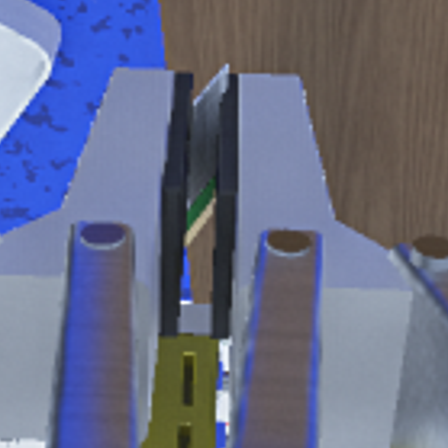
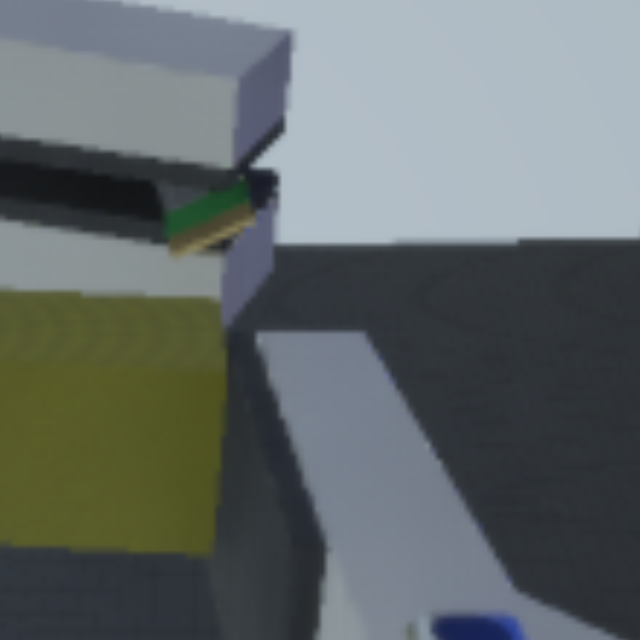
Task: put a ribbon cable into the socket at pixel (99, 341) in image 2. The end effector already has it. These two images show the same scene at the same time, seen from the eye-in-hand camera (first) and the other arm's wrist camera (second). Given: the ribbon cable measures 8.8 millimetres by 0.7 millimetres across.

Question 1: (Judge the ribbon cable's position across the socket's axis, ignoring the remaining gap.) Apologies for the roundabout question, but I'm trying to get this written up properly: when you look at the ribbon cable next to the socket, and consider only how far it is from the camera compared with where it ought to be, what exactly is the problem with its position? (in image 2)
It's too far from the camera
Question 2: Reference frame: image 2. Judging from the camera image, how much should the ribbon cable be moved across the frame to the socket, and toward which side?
10.7 mm toward the left
